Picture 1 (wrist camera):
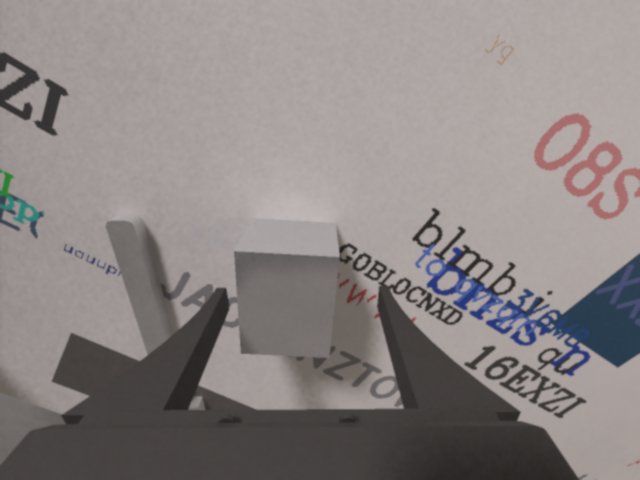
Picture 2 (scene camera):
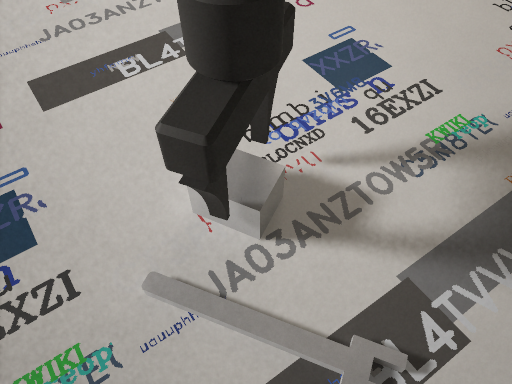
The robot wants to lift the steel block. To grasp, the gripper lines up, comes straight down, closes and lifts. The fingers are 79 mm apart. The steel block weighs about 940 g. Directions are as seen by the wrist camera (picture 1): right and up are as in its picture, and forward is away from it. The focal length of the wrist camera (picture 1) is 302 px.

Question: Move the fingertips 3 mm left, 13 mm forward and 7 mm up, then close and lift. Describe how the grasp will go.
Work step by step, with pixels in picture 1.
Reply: Open fingertips: [229, 280] and [367, 279]
Their height above the table: 15 mm
Way in: clear.
The fingers overlap it by 26 mm from their tips.
Width at the pads: 48 mm
Once gripped, the pads press on it head-on.
Weight: about 940 g
Center of mass: [289, 286], 1 mm horizontally from the middle of where it's gripped
The pads can hold that.
Answer: It's held firmly, and lifts cleanly.

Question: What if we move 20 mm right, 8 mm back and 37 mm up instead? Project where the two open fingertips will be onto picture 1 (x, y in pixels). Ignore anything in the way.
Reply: [262, 226] and [420, 224]

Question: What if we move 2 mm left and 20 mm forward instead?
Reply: [234, 291] and [367, 289]

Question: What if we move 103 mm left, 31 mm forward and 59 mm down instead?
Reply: [79, 382] and [204, 381]

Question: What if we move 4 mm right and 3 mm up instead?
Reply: [236, 291] and [385, 289]

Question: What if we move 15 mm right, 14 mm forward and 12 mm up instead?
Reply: [261, 271] and [398, 270]
